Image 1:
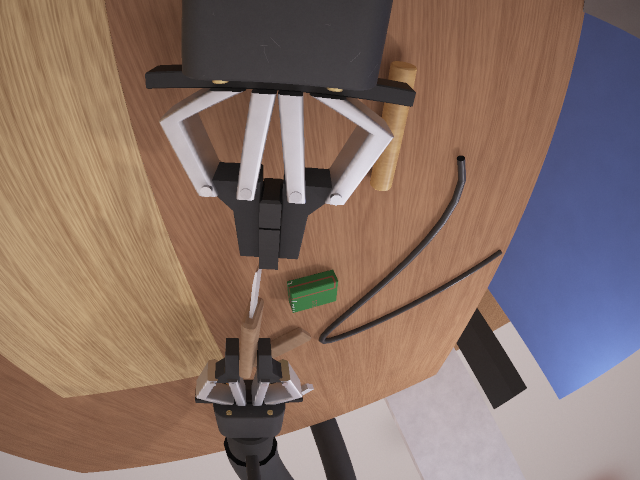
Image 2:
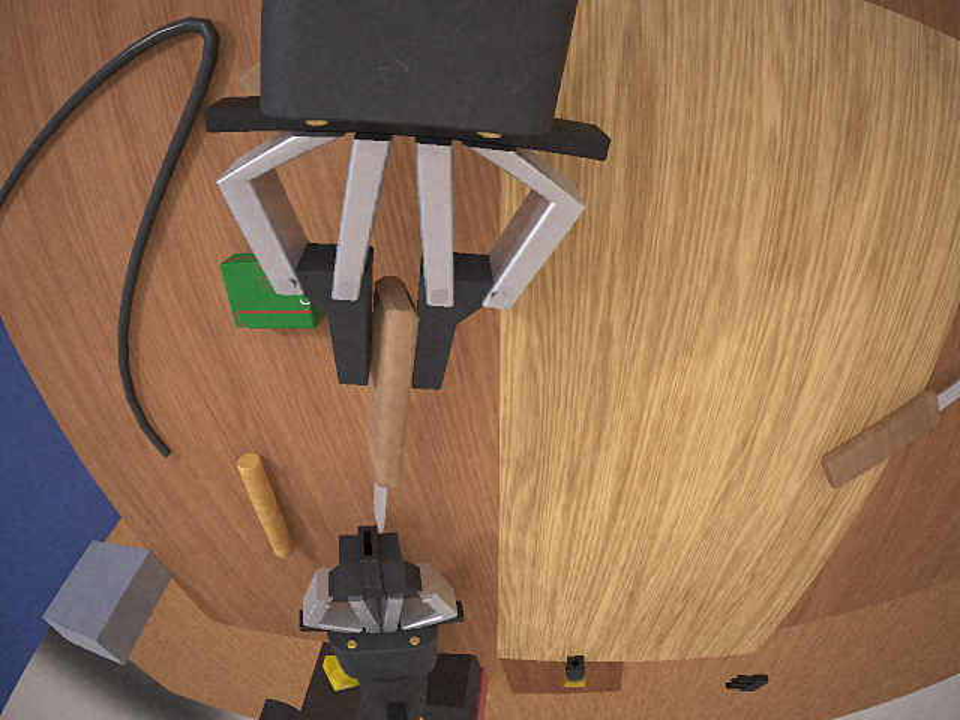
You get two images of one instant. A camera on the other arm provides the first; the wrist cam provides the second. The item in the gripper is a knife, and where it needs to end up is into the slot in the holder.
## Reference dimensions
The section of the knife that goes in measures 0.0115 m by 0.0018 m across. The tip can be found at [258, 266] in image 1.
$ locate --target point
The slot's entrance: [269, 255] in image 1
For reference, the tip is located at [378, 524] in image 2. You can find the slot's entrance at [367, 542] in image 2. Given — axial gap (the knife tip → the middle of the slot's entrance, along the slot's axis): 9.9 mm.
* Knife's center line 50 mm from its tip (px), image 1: [251, 323]
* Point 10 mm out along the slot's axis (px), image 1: [269, 270]
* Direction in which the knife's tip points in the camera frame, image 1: [0.22, -0.74, -0.64]
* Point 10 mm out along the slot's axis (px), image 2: [365, 529]
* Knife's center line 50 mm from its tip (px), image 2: [383, 439]
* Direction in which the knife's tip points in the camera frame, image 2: [-0.18, 0.80, 0.57]
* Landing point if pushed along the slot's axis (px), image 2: [380, 537]
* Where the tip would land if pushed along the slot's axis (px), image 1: [258, 251]
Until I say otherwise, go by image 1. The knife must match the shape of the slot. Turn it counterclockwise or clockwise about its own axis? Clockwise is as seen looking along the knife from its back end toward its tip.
Clockwise
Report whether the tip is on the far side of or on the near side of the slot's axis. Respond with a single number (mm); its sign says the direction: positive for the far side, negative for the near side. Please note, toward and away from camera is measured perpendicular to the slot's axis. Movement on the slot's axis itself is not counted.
+2.7
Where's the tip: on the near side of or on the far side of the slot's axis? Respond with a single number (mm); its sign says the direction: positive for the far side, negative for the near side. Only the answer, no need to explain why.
+2.7
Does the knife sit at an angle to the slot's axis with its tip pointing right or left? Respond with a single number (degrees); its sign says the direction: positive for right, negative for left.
+5.4
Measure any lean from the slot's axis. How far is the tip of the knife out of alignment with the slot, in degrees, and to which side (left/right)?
5.4 degrees, right
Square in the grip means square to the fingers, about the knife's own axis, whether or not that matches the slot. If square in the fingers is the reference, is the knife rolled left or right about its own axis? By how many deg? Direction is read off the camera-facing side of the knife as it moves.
Left, 16.1°
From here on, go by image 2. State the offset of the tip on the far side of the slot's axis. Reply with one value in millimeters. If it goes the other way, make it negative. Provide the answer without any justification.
+2.0
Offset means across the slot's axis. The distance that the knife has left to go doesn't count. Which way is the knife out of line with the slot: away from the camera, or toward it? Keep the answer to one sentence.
It is out of line away from the camera.
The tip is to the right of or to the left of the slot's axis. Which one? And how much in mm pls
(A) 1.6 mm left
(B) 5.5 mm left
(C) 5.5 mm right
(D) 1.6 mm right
C
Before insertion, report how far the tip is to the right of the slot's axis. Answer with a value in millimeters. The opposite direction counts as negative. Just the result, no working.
+5.5
